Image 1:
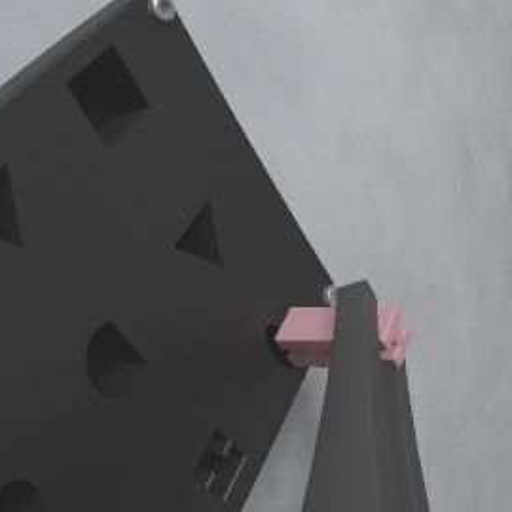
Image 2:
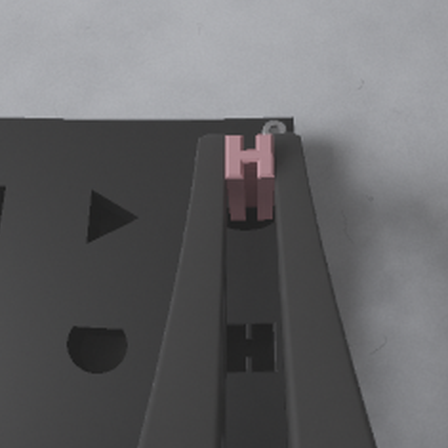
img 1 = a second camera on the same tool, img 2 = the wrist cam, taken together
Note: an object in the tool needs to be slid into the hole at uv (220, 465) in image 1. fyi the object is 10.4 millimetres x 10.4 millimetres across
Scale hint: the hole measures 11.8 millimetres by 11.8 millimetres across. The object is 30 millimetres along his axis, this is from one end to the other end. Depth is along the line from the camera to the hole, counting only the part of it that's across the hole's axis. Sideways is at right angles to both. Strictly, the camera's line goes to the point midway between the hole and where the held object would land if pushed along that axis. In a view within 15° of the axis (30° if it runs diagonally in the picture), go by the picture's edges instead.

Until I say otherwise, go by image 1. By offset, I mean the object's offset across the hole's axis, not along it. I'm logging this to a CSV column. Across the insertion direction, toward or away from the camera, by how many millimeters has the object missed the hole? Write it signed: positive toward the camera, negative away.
-21.4
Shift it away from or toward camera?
Toward
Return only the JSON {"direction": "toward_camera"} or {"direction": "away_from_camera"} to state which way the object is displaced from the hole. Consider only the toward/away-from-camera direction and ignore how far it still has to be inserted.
{"direction": "away_from_camera"}
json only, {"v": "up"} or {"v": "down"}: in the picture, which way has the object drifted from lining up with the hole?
{"v": "up"}
